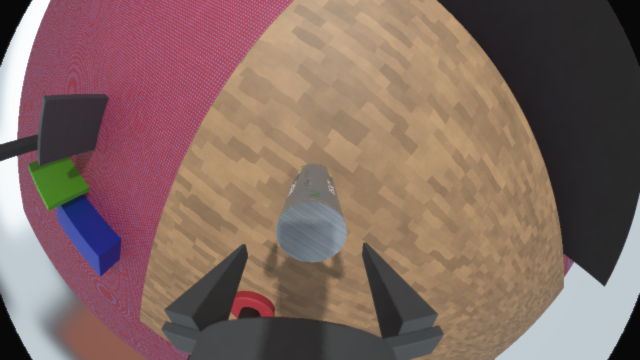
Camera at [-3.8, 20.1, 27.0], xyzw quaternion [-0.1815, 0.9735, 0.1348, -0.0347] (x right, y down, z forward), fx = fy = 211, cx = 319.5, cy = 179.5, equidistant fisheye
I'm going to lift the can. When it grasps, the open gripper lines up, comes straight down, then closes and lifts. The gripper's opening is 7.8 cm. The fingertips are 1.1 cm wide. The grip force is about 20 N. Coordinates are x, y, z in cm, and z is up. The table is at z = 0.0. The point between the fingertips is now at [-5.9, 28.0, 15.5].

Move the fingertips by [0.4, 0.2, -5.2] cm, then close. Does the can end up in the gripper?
Yes.
